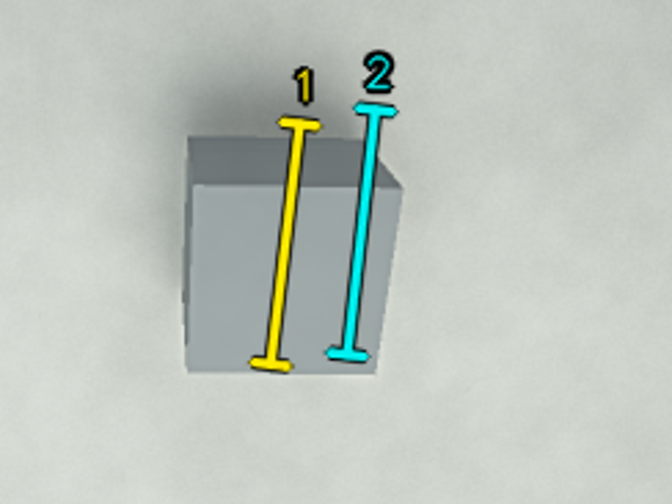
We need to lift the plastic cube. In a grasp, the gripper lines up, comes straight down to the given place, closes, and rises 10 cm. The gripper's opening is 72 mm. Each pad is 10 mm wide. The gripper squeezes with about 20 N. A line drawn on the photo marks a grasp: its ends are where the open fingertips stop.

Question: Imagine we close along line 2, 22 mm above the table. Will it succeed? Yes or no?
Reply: Yes
